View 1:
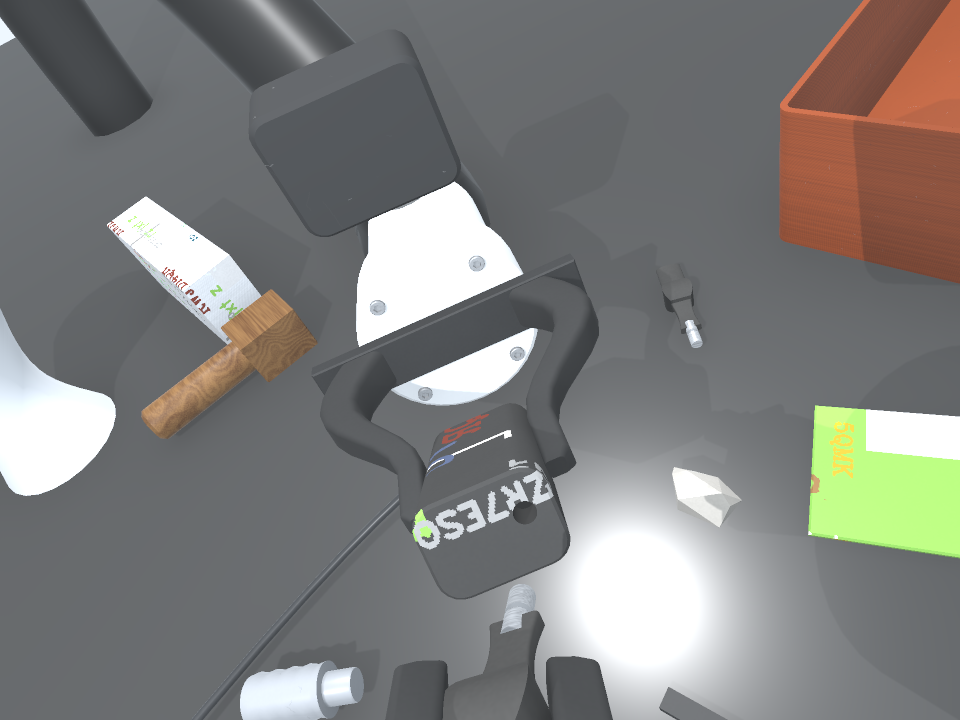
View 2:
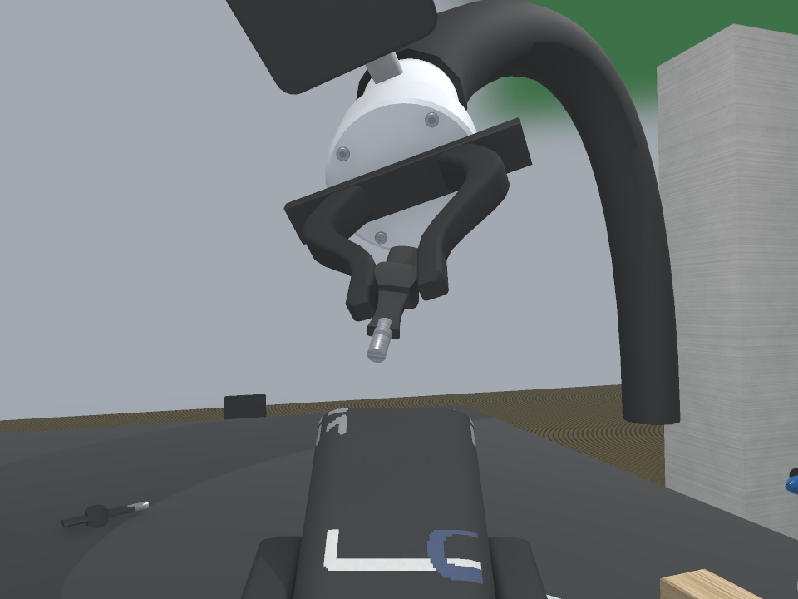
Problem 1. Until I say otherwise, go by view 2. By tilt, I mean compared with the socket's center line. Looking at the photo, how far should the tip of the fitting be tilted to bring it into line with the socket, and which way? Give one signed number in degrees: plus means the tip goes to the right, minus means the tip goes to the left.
9.6°
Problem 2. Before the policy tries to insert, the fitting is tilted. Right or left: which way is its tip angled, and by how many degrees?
Left, 9.6 degrees
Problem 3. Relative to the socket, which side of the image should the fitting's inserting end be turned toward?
Right
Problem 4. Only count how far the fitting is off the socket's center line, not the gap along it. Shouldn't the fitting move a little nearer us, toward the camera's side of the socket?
Yes
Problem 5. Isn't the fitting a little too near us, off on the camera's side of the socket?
No
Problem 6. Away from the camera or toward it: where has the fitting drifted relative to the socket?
Away from it
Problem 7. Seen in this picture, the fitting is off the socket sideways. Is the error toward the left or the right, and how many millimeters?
Toward the right, 3 mm
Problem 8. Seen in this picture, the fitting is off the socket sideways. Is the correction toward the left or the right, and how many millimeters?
Toward the left, 3 mm
